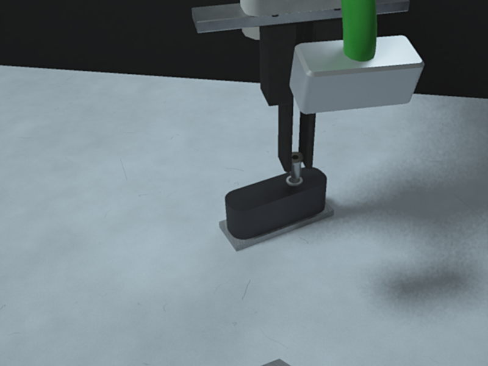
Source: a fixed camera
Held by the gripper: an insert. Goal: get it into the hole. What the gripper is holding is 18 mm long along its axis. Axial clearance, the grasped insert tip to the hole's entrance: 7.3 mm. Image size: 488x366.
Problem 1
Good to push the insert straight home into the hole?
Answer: No. Tilt the insert's back end 3° right and 14° away from the camera, pivoting on its tip. Shift the insert 1 mm left and 4 mm away from the camera. Then push it straight in.
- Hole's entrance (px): (294, 179)
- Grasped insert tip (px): (296, 174)
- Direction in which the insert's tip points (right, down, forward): [0.10, 0.64, 0.77]
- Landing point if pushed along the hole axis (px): (295, 182)
